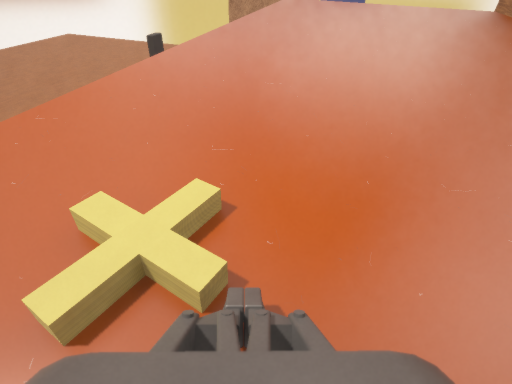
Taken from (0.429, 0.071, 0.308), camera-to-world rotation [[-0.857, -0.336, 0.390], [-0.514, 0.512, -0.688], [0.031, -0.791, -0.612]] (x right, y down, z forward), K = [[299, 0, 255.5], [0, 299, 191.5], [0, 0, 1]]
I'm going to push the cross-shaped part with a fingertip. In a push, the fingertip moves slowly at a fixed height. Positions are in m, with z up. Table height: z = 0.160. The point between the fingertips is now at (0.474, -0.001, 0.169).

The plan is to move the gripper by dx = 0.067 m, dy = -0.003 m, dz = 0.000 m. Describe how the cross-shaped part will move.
It slides along with almost no turn.

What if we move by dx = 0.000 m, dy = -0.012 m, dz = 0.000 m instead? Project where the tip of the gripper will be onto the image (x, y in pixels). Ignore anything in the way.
(255, 289)
